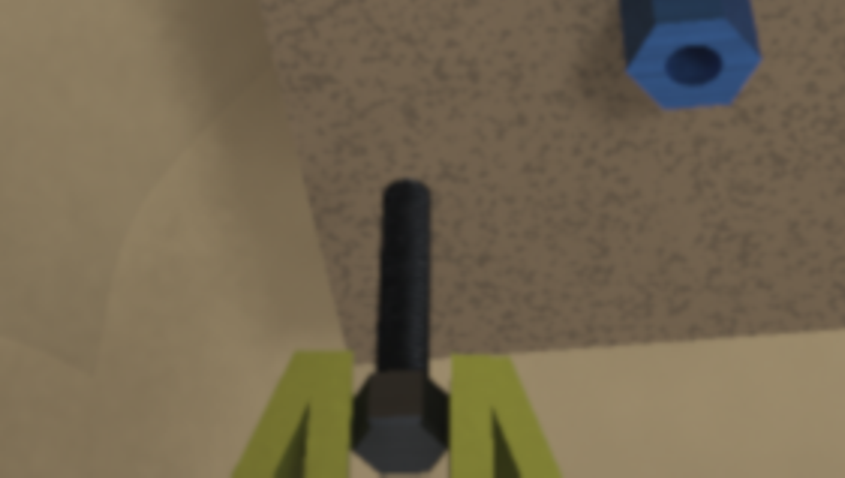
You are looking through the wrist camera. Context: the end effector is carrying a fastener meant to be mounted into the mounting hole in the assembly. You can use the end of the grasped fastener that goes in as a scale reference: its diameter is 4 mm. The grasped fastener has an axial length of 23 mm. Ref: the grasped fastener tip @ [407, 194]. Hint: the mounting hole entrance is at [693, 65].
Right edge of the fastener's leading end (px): [432, 192]
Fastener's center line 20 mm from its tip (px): [400, 417]
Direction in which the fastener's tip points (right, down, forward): [0.02, -0.57, 0.82]
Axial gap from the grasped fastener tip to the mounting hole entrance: 12.4 mm
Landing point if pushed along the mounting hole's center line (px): [410, 80]
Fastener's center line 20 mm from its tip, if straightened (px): [400, 417]

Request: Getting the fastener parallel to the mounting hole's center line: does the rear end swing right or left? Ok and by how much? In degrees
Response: 0 degrees

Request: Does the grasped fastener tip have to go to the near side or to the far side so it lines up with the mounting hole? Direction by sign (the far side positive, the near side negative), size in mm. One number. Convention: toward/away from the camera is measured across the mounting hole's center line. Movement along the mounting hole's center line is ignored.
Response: -0.1
